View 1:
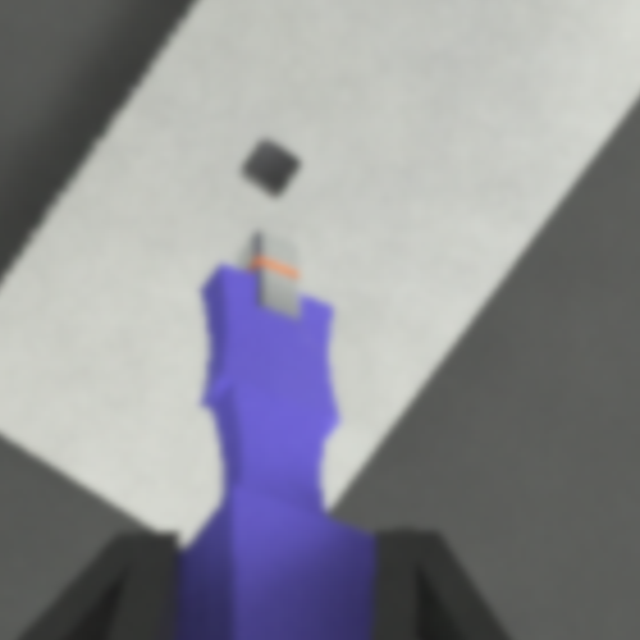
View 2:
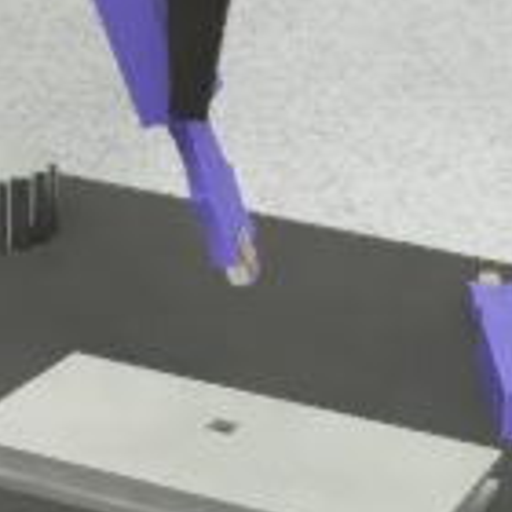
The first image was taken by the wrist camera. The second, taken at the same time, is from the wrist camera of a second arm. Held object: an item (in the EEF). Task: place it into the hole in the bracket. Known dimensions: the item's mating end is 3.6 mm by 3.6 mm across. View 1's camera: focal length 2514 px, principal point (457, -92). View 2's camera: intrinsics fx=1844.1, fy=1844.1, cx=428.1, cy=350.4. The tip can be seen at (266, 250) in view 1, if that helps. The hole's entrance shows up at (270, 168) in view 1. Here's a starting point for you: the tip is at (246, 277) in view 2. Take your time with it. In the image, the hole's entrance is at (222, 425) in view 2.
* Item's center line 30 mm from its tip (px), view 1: (275, 590)
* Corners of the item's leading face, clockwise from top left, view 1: (257, 227), (297, 243), (274, 273), (235, 257)
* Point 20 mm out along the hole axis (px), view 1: (247, 264)
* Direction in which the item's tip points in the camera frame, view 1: [-0.08, -0.57, 0.82]
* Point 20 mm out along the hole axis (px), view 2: (226, 295)
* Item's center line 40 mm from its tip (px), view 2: (149, 14)
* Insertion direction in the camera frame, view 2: [-0.07, 0.92, 0.39]
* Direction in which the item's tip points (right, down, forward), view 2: [0.26, 0.81, 0.53]
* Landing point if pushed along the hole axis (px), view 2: (241, 430)
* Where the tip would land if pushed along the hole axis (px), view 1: (290, 140)

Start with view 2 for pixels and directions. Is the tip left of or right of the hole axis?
Right

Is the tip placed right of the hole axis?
Yes

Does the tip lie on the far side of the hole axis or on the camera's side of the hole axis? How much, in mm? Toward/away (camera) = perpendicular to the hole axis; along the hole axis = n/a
Camera's side, 1.3 mm

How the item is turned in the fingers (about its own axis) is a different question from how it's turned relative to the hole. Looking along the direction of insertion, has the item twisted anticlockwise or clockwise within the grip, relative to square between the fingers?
clockwise

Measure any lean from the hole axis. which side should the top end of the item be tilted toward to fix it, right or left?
right

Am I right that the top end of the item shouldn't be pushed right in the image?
No

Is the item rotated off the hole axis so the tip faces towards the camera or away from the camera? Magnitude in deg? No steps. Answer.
Away, 9°

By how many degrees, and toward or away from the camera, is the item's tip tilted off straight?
9 degrees, away from the camera.
